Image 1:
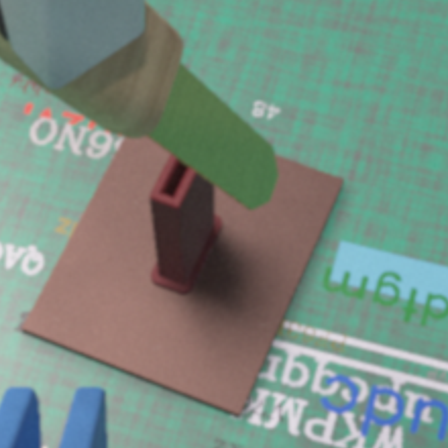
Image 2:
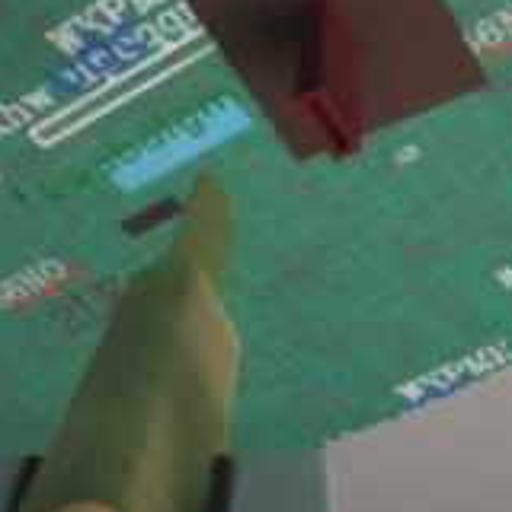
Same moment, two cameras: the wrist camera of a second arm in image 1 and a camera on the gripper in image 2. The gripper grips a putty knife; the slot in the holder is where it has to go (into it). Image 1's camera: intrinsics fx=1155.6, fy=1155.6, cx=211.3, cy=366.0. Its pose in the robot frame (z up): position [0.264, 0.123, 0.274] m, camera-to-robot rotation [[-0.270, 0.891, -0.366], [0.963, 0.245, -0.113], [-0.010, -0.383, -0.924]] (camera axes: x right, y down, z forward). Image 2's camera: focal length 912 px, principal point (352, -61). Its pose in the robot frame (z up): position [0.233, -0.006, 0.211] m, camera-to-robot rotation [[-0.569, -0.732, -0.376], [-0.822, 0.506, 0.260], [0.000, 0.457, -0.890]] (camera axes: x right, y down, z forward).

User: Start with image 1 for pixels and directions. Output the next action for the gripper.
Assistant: Swing the putty knife's rear end 21.7° to the right and 14.7° away from the viewer, pivoting on its tip. Shift the putty knife 2.1 cm to the left and 1.3 cm away from the viewer. Then slide it straight in.
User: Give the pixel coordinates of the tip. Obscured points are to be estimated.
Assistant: (273, 188)
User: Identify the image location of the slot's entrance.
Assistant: (181, 166)
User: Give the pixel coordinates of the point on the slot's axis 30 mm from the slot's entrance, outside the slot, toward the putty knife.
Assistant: (176, 88)
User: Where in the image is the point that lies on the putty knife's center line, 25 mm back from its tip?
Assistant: (231, 154)
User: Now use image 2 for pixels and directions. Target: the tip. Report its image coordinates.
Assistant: (220, 187)
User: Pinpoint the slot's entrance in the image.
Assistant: (327, 126)
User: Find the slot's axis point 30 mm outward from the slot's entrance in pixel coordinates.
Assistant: (323, 221)
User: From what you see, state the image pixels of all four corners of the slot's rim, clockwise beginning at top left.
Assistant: (305, 104), (316, 99), (348, 148), (338, 152)
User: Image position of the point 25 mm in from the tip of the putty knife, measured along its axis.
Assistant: (209, 225)
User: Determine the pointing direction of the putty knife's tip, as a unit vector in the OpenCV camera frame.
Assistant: [-0.06, -0.02, 1.00]
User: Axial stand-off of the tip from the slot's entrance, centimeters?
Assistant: 1.2 cm
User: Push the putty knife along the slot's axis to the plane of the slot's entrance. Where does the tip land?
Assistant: (227, 151)
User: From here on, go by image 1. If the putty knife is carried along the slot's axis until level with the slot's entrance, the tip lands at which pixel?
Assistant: (271, 216)
